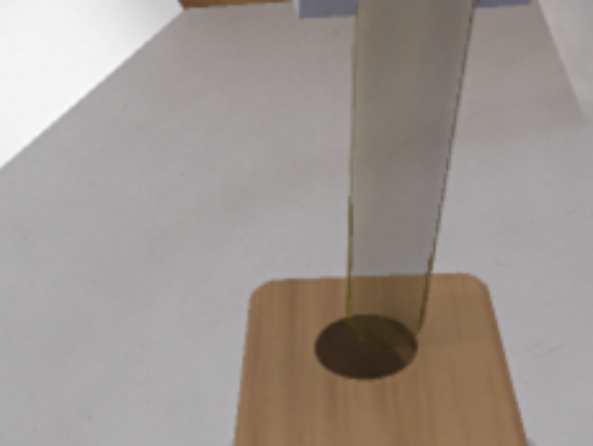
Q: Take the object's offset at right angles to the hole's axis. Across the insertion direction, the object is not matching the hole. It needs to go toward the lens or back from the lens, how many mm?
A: Toward the lens, 2.9 mm.
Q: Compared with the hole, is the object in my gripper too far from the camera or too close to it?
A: It's too far from the camera.
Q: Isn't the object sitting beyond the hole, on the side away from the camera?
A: Yes
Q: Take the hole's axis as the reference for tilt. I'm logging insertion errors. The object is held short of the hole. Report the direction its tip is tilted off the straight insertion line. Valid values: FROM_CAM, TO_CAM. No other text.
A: FROM_CAM
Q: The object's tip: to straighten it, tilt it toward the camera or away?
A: Toward, by 18°.
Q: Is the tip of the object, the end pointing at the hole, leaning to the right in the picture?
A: No
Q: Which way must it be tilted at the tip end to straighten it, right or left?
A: right
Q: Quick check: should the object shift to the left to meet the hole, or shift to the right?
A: It should shift to the left.
